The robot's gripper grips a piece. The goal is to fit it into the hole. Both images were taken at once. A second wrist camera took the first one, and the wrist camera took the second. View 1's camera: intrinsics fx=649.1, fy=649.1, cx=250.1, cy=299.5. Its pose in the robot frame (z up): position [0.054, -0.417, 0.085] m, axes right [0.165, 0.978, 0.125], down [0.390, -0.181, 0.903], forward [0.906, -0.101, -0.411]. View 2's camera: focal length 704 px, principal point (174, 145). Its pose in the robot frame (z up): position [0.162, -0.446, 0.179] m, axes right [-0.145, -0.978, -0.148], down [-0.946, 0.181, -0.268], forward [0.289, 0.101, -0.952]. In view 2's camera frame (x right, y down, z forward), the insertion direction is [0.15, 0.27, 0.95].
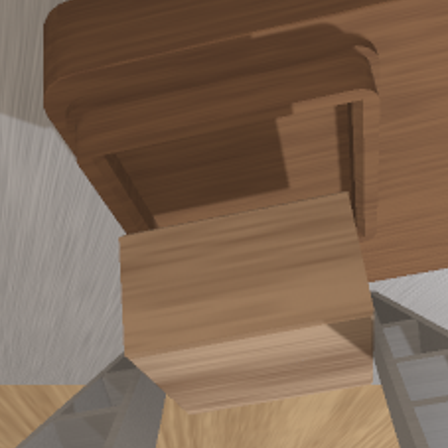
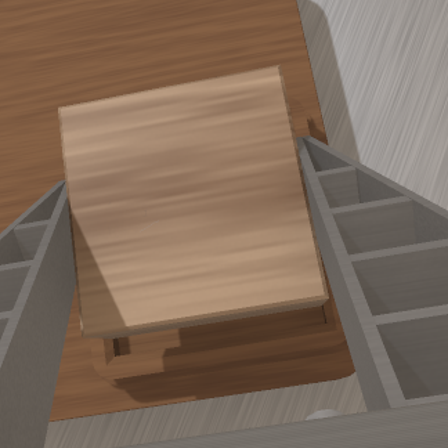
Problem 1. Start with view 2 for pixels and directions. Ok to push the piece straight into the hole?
Yes. It's lined up and straight, so slide it straight in.
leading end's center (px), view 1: (250, 263)
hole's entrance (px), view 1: (247, 202)
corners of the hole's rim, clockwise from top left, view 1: (102, 161), (353, 108), (357, 234), (172, 270)
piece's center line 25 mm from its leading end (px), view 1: (263, 360)
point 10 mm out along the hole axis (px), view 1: (252, 237)
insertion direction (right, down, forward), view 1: [-0.12, -0.90, 0.41]
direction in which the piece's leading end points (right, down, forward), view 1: [-0.12, -0.90, 0.41]
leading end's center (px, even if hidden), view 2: (199, 219)
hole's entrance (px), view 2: (201, 233)
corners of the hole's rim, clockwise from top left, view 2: (89, 153), (285, 116), (327, 323), (112, 356)
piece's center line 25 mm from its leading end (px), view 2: (185, 198)
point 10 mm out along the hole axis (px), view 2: (197, 227)
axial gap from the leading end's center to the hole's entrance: 17 mm
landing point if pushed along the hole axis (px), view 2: (206, 230)
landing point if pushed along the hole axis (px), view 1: (241, 205)

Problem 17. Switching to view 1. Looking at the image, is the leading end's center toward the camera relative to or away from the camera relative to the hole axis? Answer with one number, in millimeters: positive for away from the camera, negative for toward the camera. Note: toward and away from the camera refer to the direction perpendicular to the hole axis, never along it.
1

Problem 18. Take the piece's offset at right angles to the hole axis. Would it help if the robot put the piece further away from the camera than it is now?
No

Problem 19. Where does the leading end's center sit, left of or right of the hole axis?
left

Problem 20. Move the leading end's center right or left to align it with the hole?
right
